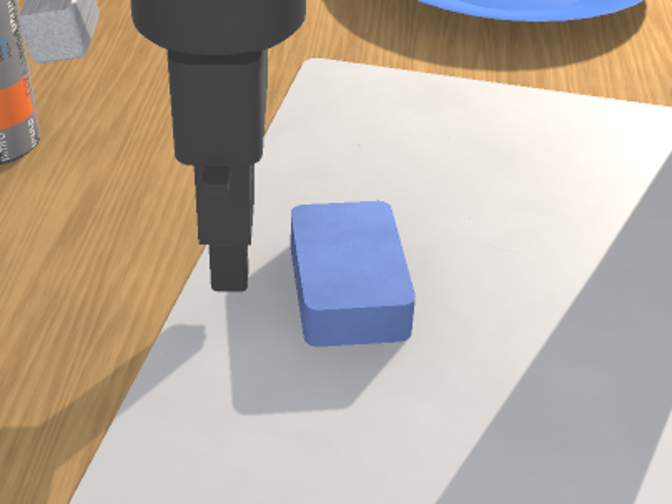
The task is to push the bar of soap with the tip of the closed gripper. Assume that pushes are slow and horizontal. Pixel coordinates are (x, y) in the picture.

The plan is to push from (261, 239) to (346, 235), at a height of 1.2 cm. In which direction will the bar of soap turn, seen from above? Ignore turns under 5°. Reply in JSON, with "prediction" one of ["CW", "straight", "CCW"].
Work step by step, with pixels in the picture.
In the picture, it goes mostly right.
The center of mass is at (349, 270).
The push's line passes above the center of mass.
Pushing right, above the center of mass, turns it clockwise.
Answer: {"prediction": "CW"}
